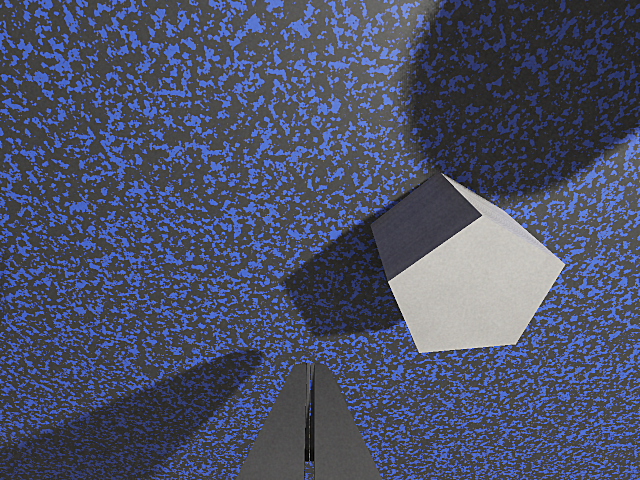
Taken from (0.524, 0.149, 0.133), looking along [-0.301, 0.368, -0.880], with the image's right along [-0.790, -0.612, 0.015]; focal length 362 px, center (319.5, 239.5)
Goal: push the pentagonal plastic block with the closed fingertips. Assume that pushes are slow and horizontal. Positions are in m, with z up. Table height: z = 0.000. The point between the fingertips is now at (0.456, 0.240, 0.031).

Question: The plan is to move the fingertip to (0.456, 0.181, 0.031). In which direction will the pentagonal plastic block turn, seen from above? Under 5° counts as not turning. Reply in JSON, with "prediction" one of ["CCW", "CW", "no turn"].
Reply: {"prediction": "CW"}

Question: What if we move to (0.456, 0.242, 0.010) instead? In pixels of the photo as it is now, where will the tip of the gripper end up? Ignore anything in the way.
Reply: (309, 333)

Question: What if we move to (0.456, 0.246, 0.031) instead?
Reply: (301, 376)

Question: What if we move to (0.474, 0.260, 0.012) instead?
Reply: (251, 344)

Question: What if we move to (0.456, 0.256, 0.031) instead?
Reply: (287, 390)
